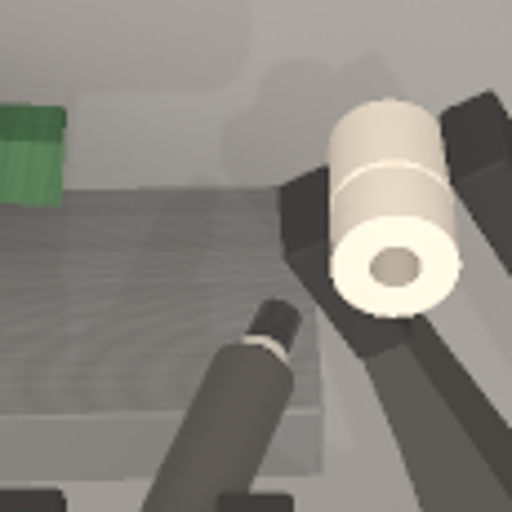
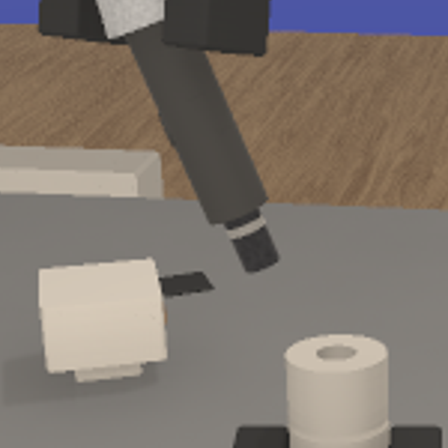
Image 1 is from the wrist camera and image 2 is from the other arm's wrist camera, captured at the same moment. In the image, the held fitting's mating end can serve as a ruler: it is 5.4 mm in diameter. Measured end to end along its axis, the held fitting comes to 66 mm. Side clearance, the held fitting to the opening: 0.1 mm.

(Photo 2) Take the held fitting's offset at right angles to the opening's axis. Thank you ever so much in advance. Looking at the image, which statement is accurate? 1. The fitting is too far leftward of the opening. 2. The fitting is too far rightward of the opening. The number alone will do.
1

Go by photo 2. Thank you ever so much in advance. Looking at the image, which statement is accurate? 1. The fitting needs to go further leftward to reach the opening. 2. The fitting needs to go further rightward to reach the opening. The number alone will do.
2

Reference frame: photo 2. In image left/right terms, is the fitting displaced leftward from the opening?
Yes

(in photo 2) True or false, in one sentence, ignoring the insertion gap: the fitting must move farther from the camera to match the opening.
False, it must not move farther from the camera.

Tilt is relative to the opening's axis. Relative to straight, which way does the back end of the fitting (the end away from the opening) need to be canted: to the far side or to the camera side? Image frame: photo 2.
Camera side

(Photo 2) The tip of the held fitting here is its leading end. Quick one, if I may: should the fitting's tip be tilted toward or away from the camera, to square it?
Away

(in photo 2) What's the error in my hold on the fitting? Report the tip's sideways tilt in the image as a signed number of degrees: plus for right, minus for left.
20.2°

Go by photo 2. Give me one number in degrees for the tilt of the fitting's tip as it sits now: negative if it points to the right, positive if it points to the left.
-20.2°

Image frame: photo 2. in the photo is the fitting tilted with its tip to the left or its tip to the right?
right
